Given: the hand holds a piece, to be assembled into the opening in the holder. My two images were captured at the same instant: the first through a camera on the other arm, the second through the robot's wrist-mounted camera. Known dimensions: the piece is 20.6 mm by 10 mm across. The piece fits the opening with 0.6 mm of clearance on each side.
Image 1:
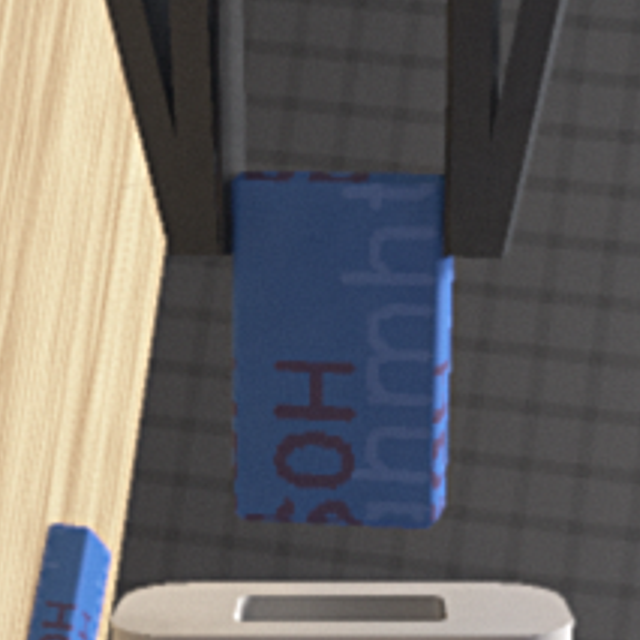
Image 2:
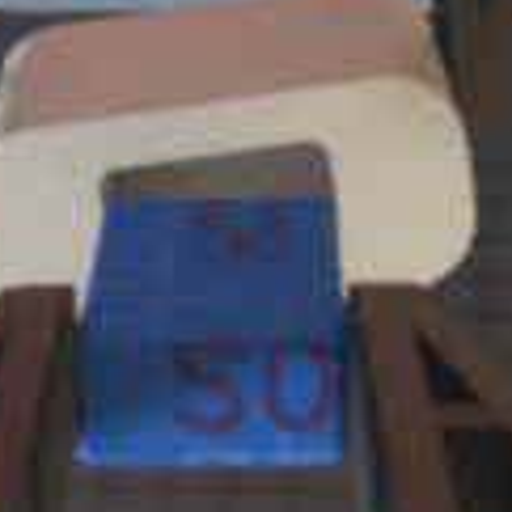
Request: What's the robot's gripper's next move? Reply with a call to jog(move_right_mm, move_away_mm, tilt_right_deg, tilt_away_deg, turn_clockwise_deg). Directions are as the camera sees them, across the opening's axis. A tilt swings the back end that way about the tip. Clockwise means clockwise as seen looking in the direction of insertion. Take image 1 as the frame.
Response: jog(0.1, 0.0, -1, 0, -8)
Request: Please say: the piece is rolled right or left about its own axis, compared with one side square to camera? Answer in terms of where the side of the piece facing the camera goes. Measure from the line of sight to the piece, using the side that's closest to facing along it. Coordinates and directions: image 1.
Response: left
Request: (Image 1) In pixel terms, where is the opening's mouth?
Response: (341, 607)
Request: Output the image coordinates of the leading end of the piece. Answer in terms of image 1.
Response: (340, 516)
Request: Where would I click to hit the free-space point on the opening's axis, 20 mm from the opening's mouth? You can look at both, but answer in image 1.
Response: (340, 416)
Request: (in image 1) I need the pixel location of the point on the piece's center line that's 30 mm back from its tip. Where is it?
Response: (344, 213)
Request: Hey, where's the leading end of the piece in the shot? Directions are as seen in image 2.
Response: (220, 247)
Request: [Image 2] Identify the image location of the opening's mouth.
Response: (220, 210)
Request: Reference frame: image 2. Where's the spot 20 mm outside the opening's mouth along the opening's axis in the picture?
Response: (219, 290)
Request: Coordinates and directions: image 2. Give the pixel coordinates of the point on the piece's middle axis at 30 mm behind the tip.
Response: (212, 387)
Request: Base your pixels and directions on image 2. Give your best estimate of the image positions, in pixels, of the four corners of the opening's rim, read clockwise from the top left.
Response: (94, 171), (328, 137), (344, 249), (114, 283)
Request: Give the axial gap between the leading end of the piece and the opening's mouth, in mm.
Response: 9.7 mm
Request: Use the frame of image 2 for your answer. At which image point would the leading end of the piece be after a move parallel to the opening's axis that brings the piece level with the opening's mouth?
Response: (221, 211)
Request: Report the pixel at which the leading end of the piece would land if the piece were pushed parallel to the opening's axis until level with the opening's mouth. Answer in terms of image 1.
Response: (340, 607)
